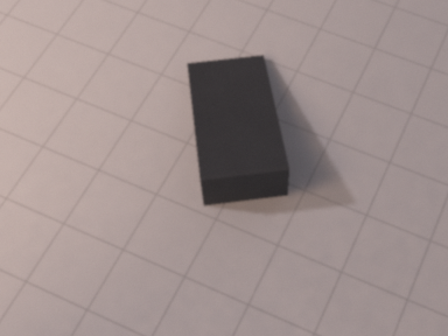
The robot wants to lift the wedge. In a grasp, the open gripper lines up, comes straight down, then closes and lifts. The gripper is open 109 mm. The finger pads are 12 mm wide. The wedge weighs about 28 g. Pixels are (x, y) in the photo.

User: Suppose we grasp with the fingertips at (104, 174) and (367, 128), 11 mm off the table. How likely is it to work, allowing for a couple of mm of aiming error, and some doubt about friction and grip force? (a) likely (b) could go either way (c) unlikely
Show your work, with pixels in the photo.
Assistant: Way in: clear.
The fingers overlap it by 8 mm from their tips.
Width at the pads: 35 mm
Once gripped, the pads press on it head-on.
Weight: about 28 g
Center of mass: (237, 136), 10 mm horizontally from the middle of where it's gripped
The pads can hold that.
Answer: a
